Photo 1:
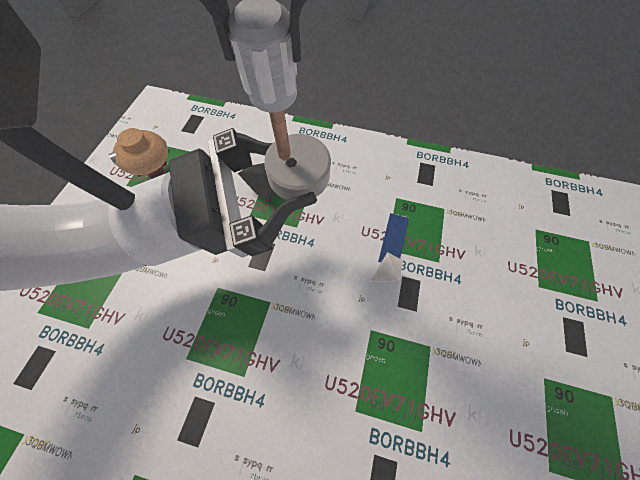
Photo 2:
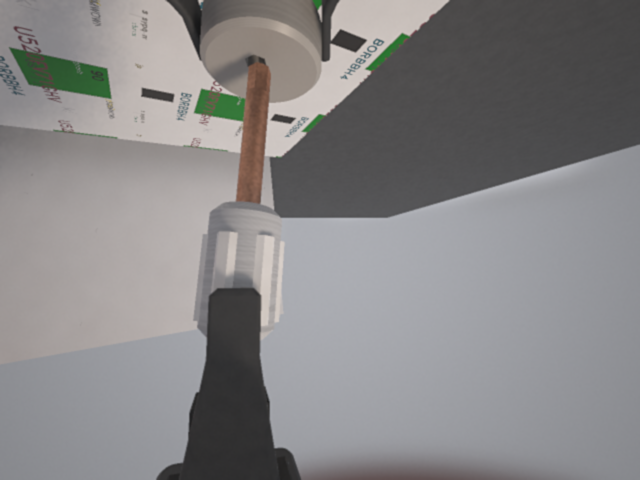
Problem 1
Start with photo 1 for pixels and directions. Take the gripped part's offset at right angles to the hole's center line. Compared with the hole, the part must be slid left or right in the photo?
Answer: Right

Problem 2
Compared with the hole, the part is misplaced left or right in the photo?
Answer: Left

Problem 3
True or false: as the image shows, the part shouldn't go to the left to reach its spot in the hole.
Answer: True

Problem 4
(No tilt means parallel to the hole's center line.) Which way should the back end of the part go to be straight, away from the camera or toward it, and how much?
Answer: Away from the camera, 3 degrees.

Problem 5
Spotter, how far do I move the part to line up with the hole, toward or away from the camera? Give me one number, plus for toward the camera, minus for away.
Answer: +1.9 mm

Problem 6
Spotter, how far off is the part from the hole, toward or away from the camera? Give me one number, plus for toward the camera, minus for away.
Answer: -1.9 mm
